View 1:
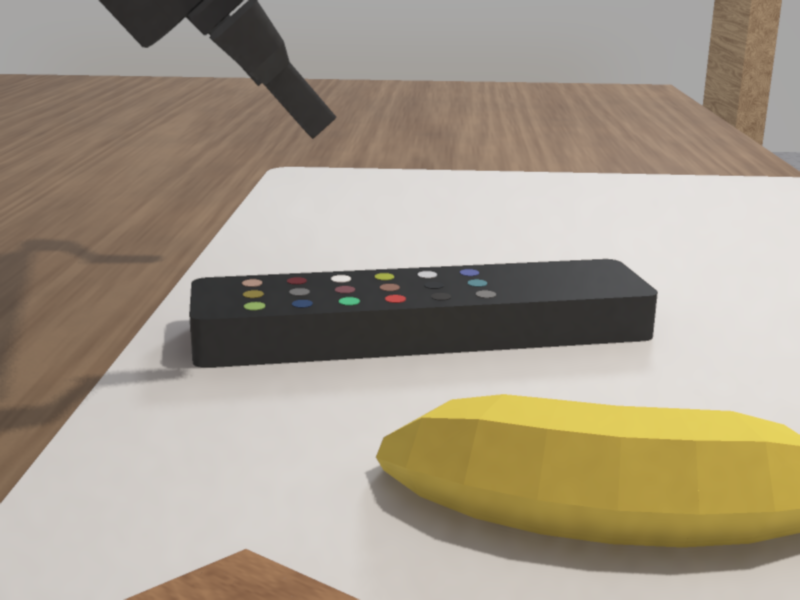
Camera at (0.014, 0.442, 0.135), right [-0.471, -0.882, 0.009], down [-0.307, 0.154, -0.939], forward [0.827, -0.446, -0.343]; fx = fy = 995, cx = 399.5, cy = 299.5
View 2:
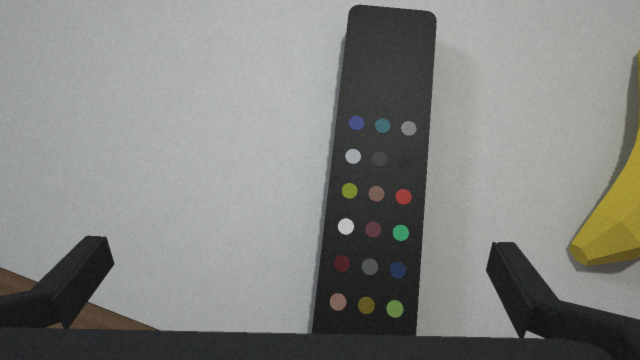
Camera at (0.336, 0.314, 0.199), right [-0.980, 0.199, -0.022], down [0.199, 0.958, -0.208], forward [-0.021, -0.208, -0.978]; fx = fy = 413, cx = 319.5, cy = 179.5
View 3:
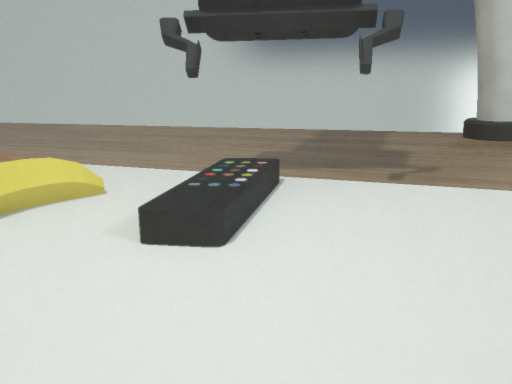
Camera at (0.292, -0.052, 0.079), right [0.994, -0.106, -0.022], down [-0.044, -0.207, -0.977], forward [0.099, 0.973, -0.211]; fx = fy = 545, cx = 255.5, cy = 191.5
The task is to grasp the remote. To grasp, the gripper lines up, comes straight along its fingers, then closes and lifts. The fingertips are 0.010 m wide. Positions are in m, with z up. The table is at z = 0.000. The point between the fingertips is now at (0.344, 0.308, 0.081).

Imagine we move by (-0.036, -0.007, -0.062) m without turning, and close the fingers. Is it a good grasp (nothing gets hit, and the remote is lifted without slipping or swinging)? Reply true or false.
true
